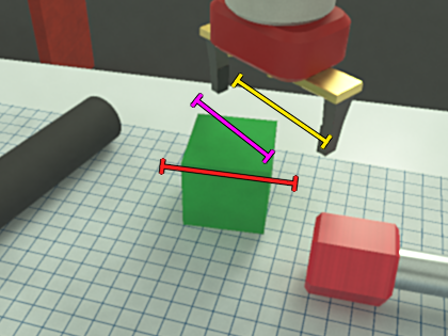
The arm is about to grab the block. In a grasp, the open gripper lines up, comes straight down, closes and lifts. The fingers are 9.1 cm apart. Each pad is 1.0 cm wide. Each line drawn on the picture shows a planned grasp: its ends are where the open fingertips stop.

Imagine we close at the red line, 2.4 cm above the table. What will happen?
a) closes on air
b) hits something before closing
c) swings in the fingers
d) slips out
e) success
e
